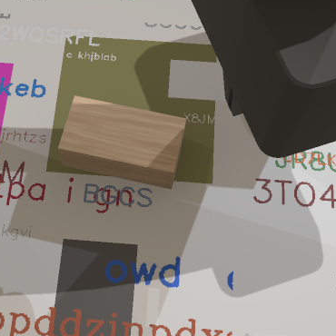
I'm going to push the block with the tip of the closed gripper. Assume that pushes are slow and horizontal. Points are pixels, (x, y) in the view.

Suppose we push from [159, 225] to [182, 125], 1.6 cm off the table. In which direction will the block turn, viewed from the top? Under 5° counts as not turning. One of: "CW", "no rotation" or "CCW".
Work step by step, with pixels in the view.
In the view, it goes mostly up.
The center of mass is at [123, 142].
The push's line passes right of the center of mass.
Pushing up, right of the center of mass, turns it counterclockwise.
Answer: CCW
